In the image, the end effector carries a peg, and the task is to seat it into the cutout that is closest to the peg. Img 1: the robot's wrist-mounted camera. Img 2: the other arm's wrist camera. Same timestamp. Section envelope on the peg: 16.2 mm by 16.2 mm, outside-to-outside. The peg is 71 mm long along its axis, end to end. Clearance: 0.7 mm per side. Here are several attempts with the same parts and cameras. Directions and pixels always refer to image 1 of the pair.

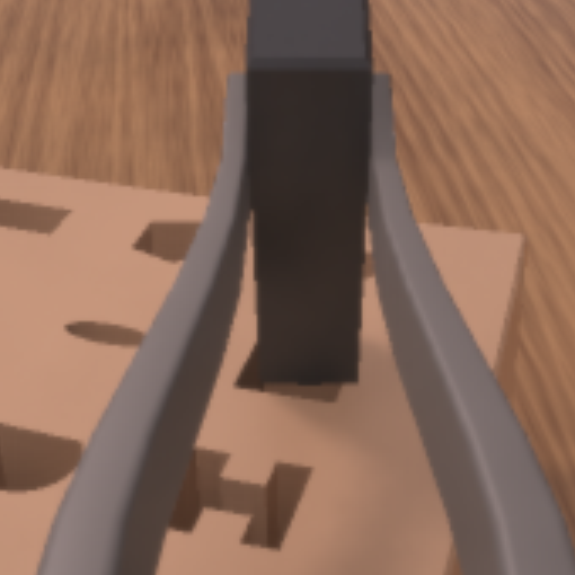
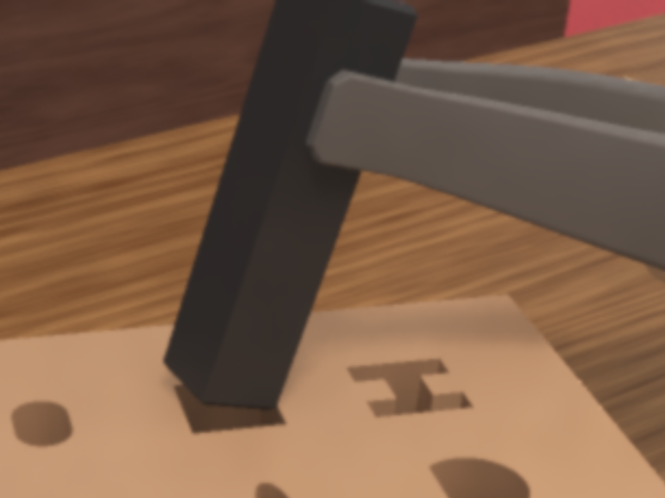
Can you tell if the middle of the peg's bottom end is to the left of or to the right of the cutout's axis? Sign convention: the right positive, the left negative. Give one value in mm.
2.0
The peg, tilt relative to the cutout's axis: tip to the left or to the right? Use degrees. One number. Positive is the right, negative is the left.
0
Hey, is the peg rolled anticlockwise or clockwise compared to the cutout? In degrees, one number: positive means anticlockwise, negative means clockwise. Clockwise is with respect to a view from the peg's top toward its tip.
15
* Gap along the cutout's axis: 2.4 mm

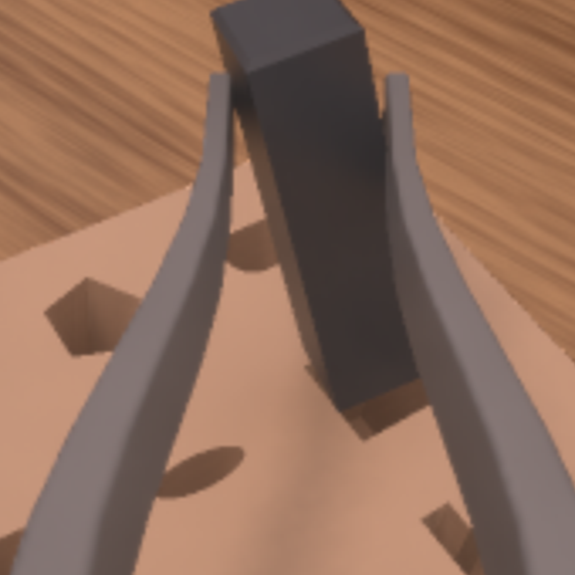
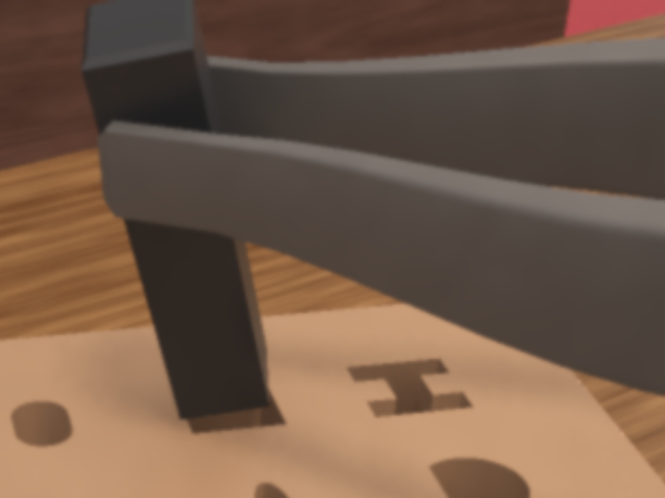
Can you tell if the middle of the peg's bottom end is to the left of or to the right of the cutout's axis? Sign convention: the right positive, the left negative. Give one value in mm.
-2.2
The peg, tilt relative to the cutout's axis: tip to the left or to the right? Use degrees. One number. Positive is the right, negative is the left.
18
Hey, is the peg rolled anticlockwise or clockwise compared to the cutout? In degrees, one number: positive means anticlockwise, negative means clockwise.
-13
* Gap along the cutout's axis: 5.0 mm
